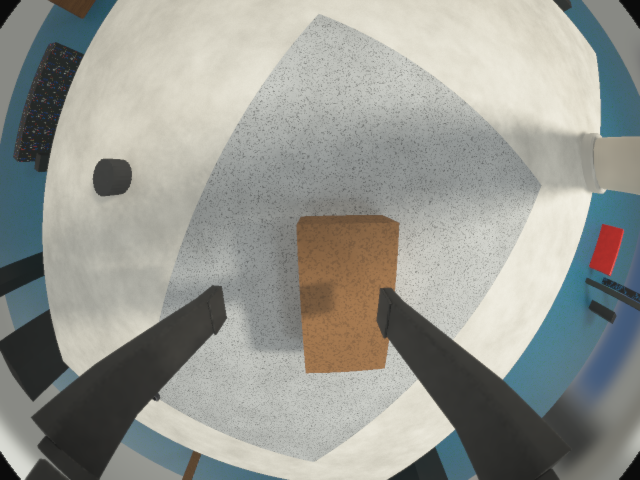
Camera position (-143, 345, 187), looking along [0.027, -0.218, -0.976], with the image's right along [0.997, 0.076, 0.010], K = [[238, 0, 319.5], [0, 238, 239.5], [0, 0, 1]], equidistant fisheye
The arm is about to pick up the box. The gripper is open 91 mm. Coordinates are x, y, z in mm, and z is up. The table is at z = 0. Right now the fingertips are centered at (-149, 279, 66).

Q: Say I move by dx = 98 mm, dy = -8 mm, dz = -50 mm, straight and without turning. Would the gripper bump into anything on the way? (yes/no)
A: yes

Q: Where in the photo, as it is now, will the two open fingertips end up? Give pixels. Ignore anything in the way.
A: (369, 291) and (464, 286)
